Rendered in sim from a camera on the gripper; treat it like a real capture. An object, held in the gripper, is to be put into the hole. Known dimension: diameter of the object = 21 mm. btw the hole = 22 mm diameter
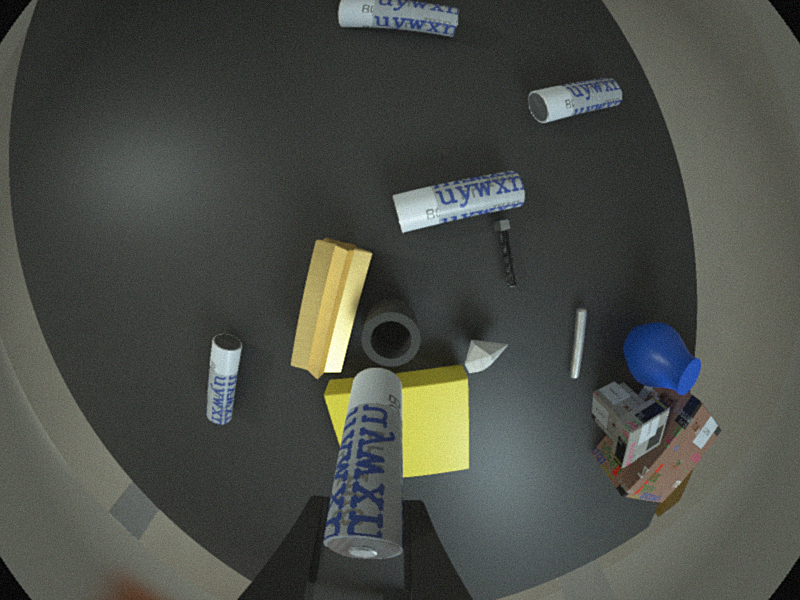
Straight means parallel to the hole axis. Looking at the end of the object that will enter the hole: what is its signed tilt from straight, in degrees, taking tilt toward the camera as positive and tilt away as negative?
8°
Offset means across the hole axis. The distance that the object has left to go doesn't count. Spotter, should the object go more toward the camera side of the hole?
Yes
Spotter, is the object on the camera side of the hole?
No
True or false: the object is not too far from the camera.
False
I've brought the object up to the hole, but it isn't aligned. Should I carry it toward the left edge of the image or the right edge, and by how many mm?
The right edge, 4.9 mm
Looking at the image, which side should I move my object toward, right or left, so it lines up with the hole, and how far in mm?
Right, 4.9 mm
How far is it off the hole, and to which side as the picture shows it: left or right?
4.9 mm to the left
